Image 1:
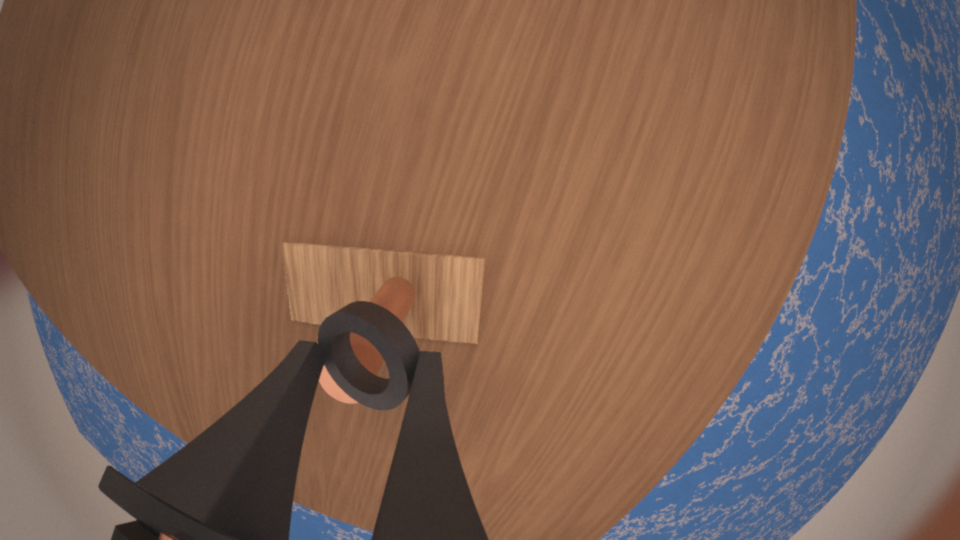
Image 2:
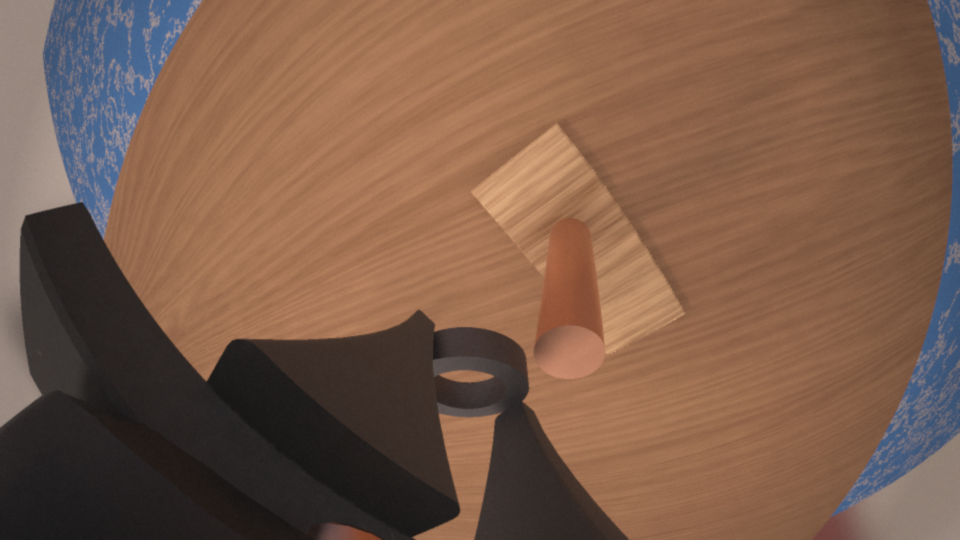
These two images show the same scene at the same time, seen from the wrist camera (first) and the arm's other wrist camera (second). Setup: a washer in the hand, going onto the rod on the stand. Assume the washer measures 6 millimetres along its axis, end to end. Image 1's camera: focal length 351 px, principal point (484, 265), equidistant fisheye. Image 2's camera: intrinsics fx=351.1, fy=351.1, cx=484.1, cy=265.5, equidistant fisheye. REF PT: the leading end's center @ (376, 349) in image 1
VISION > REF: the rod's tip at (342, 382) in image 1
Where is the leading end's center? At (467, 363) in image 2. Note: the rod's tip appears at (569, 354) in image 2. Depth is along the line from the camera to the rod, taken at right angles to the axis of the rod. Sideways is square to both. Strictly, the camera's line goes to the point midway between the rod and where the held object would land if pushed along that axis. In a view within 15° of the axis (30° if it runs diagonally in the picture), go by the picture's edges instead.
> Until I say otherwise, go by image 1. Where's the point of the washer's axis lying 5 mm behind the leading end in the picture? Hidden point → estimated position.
(363, 361)
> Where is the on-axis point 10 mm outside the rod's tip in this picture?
(328, 406)
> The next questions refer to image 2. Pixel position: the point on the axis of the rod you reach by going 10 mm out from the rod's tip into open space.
(567, 390)
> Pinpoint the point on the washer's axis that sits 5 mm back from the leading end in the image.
(466, 385)
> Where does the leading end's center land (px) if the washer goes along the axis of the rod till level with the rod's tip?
(473, 346)
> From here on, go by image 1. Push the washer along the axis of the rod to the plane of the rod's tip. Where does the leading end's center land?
(383, 337)
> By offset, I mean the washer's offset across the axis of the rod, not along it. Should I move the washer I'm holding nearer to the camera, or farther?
I should move it farther.
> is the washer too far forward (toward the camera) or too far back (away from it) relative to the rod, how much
too far forward, 19 mm
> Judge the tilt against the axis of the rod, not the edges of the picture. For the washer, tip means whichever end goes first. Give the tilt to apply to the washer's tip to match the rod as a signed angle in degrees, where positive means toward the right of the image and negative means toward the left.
-14.8°
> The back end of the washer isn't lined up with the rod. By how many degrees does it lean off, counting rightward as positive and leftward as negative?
-14.8°
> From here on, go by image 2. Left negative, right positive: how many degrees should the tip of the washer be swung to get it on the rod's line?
13.5°
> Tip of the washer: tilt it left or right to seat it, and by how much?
Right by 13.5°
